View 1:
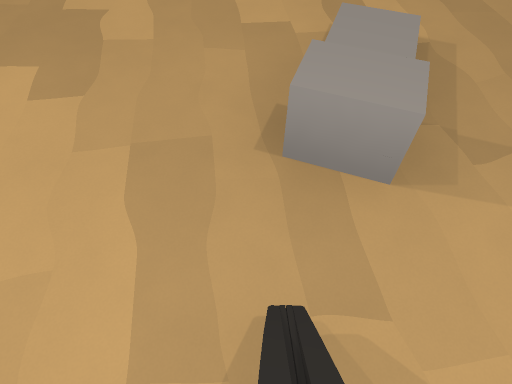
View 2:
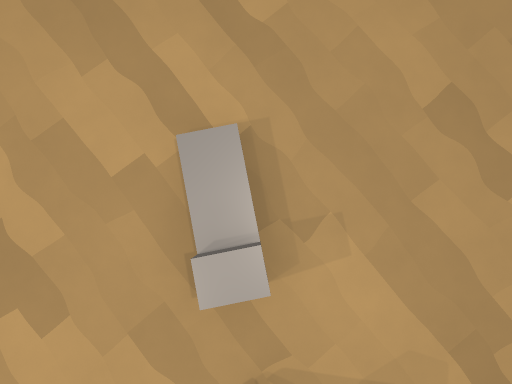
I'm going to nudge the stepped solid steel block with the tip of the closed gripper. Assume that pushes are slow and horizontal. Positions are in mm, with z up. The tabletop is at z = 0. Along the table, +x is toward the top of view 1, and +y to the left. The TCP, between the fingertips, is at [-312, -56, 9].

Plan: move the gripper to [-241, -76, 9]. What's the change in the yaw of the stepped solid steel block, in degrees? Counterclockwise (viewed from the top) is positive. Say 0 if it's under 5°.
0

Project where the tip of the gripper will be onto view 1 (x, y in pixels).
[324, 138]

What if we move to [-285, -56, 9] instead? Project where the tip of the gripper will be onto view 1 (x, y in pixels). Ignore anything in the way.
[281, 230]

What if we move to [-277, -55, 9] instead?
[277, 209]
